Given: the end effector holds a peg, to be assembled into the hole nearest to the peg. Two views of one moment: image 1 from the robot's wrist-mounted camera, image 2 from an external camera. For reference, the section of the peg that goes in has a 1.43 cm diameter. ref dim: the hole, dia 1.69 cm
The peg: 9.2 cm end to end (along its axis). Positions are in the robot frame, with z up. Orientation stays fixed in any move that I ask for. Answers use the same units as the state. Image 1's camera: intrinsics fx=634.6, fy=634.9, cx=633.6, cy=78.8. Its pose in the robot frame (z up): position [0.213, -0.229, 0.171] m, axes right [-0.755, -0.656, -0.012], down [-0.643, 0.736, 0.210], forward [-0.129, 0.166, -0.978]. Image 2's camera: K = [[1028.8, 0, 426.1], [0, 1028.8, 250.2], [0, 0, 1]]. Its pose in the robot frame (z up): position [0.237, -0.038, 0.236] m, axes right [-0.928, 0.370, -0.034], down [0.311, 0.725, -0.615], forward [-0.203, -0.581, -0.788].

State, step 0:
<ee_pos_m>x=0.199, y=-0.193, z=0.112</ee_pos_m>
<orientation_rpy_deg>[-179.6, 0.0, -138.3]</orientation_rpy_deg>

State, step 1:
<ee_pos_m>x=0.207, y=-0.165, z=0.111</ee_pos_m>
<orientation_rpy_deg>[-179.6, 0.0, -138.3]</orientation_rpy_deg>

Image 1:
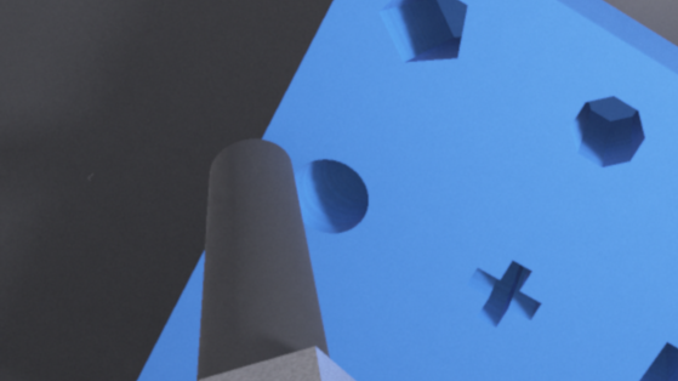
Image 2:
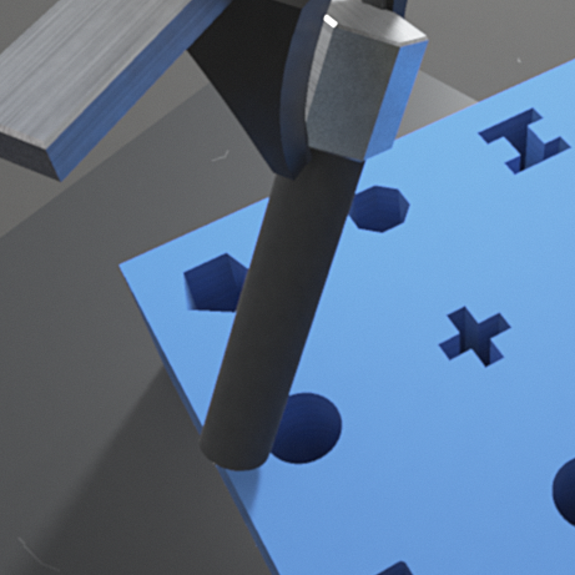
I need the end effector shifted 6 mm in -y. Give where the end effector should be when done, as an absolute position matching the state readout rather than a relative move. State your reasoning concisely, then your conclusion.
Now at x=0.207, y=-0.165, z=0.111
Move by x=0.000, y=-0.006, z=0.000
x: 0.207 + 0.000 = 0.207
y: -0.165 - 0.006 = -0.171
z: 0.111 + 0.000 = 0.111
=> x=0.207, y=-0.171, z=0.111
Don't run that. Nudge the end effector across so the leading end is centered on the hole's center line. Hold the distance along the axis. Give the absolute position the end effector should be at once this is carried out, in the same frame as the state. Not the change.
x=0.192, y=-0.167, z=0.111
